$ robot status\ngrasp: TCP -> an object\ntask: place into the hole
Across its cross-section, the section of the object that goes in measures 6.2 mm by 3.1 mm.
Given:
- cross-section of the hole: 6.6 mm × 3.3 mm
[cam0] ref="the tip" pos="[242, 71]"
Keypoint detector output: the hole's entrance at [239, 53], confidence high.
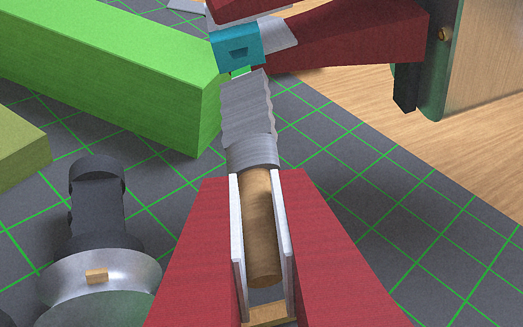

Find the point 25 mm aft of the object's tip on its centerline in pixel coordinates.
[248, 129]
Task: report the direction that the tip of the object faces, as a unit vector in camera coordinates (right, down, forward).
[-0.09, -0.74, 0.67]
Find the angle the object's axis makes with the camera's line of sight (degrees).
36 deg
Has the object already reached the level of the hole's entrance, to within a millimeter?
no
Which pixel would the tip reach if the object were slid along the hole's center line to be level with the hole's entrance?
[237, 49]
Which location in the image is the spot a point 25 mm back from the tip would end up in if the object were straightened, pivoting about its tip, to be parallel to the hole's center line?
[256, 127]
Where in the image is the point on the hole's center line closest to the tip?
[244, 76]
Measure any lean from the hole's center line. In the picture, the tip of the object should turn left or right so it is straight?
left
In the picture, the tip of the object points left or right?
right
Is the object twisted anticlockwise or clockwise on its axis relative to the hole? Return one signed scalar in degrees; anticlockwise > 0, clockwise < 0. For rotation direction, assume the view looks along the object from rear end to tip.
13
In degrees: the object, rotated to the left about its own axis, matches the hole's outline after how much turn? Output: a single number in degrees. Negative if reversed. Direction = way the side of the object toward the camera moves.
-13
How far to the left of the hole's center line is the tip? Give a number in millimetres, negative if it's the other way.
0.3
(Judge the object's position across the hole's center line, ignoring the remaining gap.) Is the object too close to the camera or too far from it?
Too close
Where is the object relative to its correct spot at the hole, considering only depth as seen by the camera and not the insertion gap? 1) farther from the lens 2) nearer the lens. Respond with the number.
2
